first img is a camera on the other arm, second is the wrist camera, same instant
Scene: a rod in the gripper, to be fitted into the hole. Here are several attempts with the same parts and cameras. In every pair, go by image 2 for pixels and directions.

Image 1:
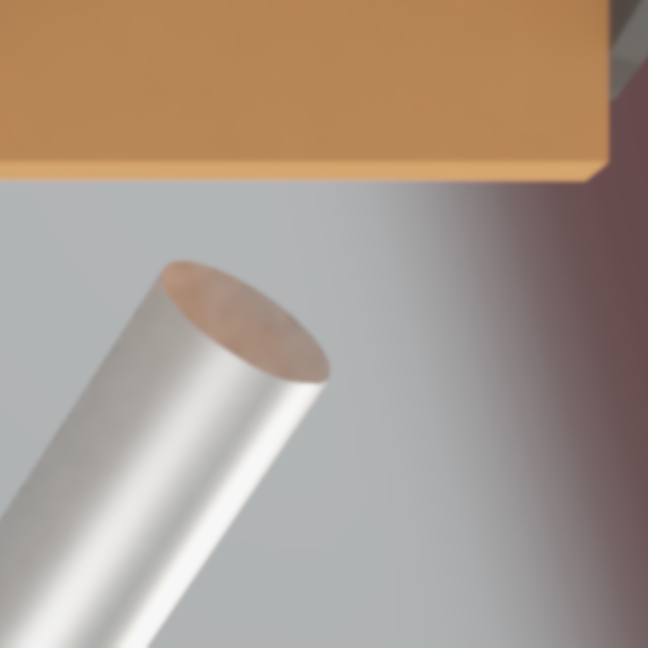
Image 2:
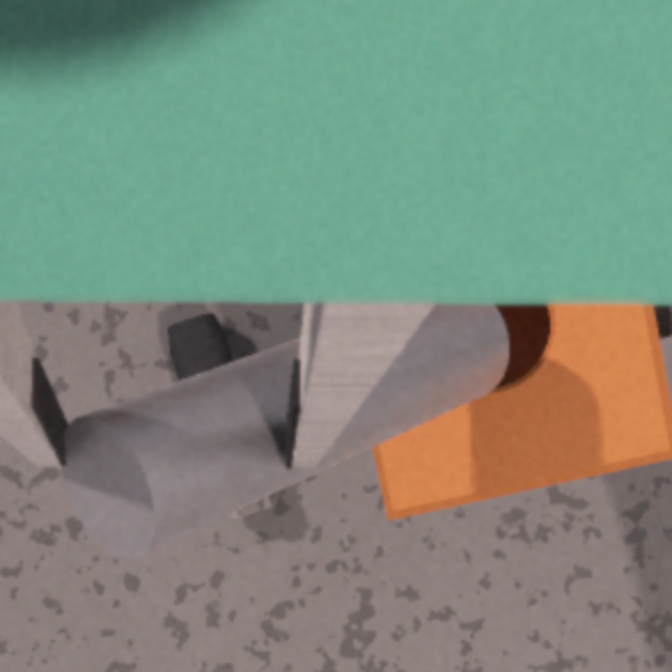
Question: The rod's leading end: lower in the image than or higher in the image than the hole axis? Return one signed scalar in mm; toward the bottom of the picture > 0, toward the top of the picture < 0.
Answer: 3.6

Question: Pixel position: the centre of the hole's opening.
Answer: x=489, y=328

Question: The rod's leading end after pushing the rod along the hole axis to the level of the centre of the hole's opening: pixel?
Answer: x=472, y=349

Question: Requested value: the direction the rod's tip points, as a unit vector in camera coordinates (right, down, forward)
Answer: [0.71, -0.40, 0.58]

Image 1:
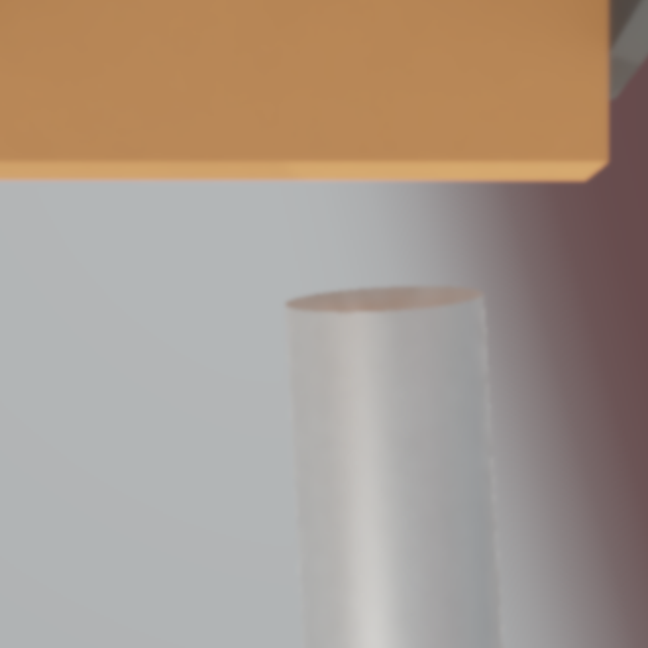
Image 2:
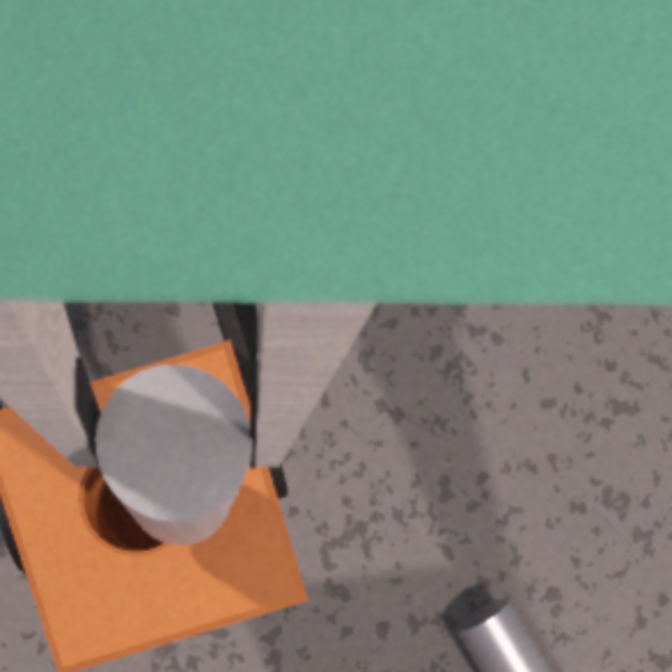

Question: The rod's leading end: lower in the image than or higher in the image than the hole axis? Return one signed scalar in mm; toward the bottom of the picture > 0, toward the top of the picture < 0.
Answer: -0.4

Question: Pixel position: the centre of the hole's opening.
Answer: x=135, y=499

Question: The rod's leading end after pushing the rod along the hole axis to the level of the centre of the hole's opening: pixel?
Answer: x=184, y=497

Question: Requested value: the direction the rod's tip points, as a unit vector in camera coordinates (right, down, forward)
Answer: [-0.06, -0.03, 1.00]

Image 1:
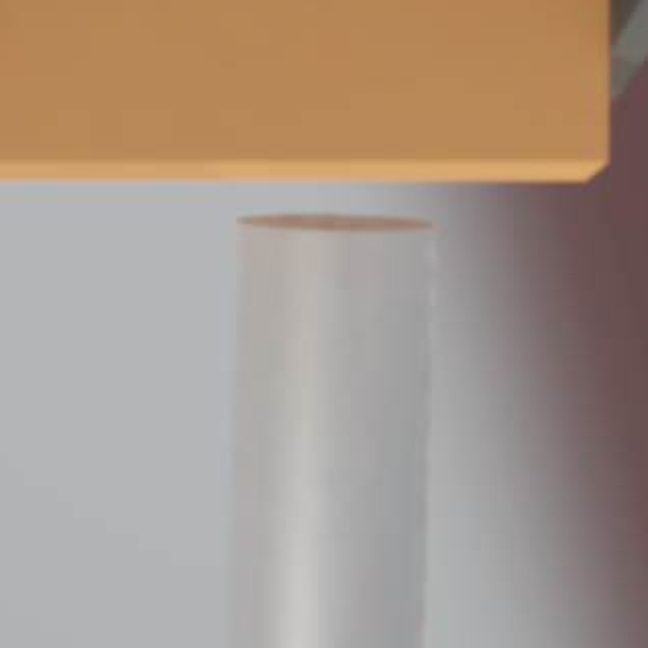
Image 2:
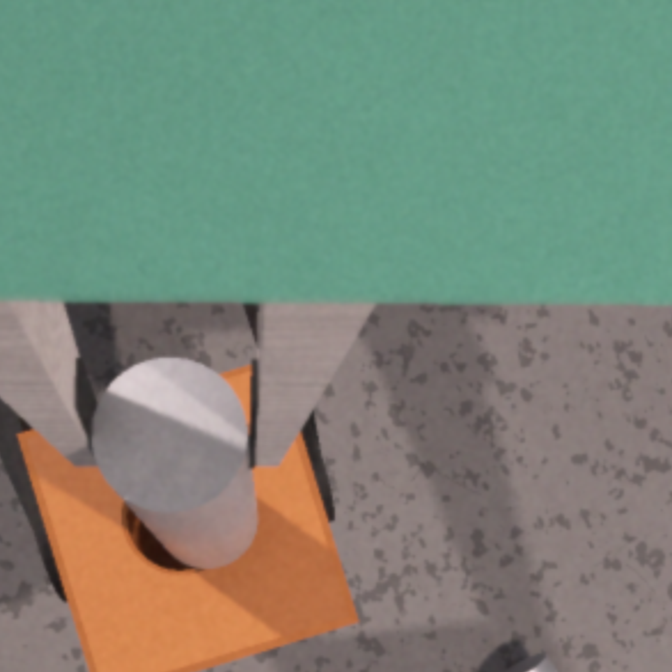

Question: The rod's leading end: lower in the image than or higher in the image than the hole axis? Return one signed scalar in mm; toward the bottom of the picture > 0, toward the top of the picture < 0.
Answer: 1.0

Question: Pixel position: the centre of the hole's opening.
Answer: x=180, y=516

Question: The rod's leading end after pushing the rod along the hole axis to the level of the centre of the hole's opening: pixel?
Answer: x=208, y=522

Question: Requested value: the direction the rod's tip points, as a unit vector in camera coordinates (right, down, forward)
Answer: [0.01, 0.04, 1.00]

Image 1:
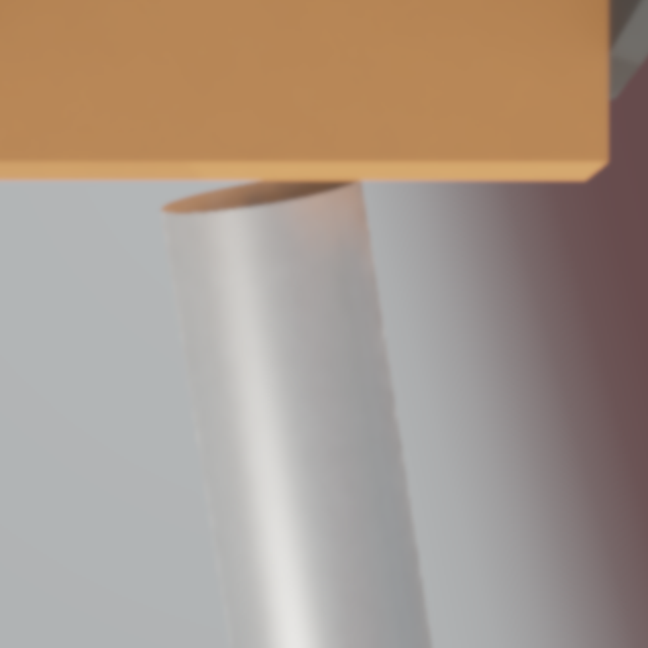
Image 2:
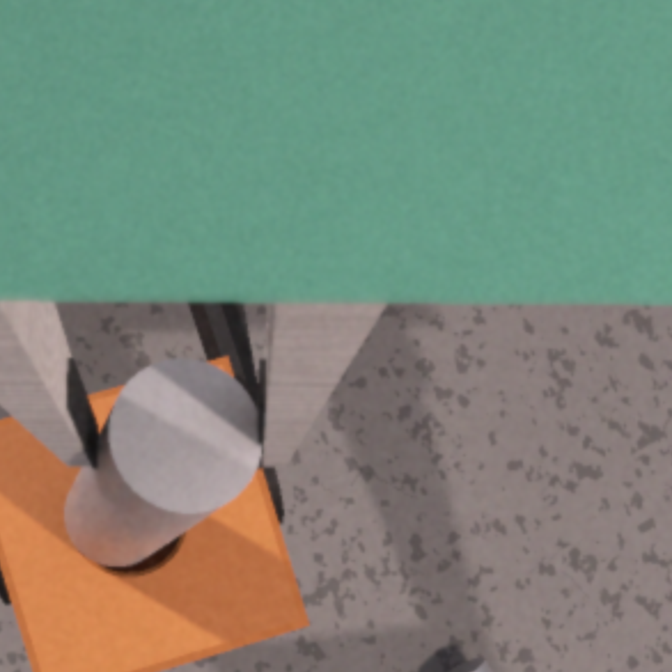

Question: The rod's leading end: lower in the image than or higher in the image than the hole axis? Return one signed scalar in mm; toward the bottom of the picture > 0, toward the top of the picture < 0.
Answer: 0.1

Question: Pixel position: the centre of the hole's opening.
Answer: x=128, y=517

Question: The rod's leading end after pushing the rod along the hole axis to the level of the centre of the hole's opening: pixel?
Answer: x=116, y=517

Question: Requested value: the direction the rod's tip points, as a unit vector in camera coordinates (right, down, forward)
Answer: [-0.25, 0.03, 0.97]

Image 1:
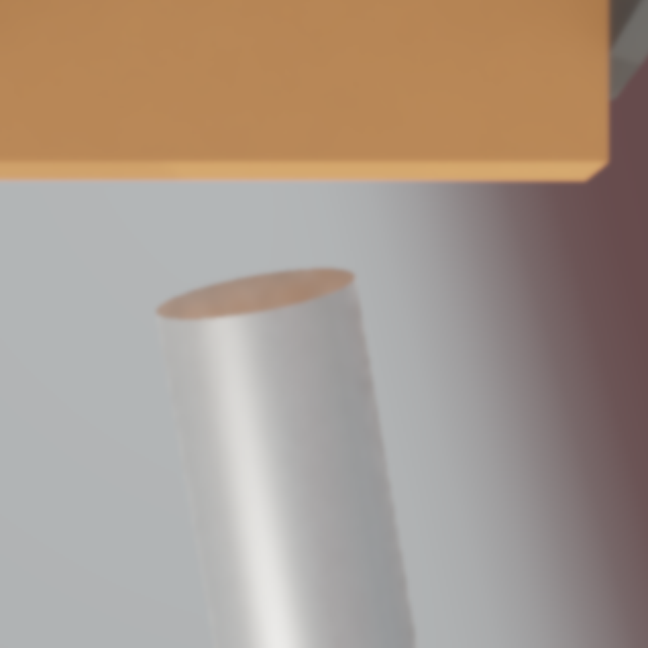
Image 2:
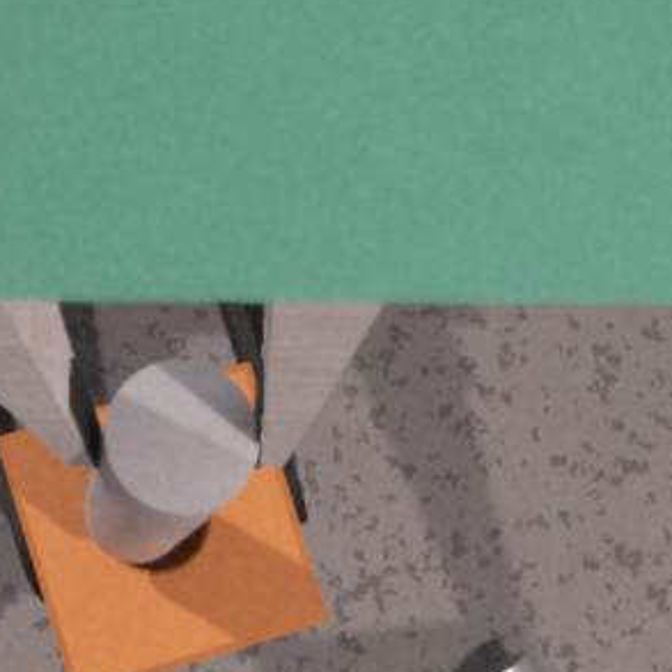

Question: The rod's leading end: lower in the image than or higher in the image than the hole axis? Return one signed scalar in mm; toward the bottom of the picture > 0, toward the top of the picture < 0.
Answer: 0.4

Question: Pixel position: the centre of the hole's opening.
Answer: x=154, y=518

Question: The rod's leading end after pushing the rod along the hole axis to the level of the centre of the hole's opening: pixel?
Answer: x=141, y=520

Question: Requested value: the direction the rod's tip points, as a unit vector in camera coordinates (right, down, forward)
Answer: [-0.19, 0.02, 0.98]
